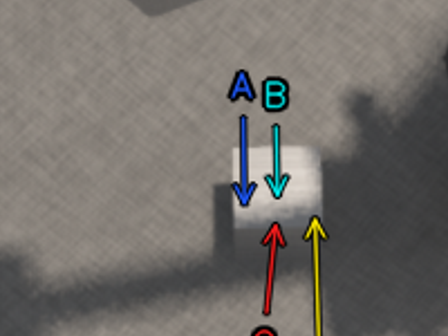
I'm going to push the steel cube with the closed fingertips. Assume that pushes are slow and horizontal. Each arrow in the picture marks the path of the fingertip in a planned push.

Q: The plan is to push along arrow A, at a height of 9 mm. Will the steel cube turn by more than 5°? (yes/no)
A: yes
